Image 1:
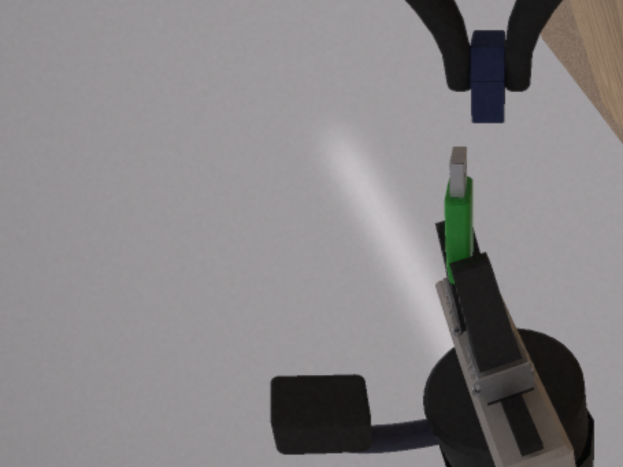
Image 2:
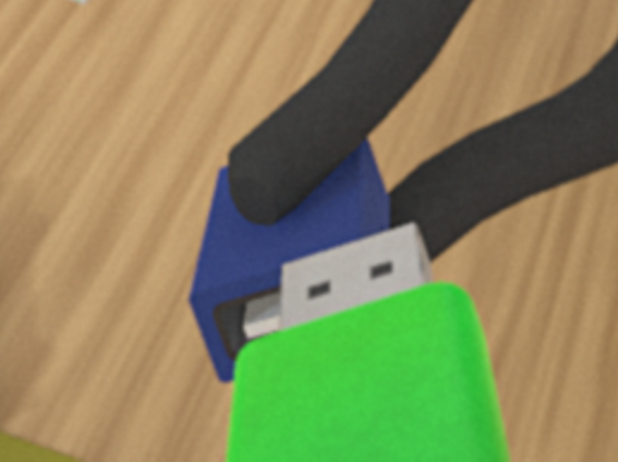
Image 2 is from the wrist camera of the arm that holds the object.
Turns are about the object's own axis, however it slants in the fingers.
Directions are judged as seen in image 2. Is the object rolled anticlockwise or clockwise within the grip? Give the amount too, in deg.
anticlockwise, 18 deg
